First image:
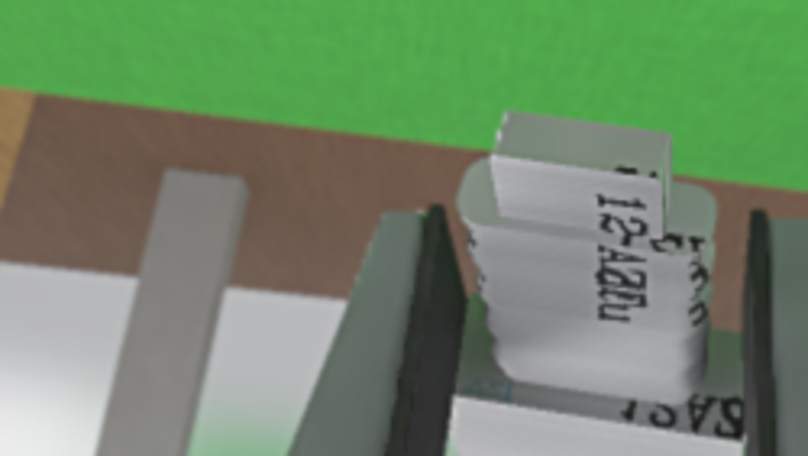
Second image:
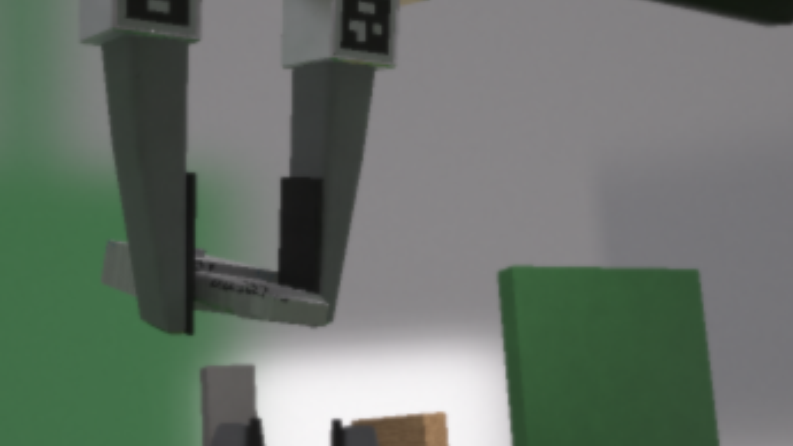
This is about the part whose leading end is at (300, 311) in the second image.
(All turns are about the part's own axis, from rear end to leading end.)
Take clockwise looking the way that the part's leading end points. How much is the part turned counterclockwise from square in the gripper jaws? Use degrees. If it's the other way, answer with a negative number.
9
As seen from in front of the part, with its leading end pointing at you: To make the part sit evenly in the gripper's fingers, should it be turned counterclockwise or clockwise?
Counterclockwise
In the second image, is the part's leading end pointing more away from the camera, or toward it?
Toward
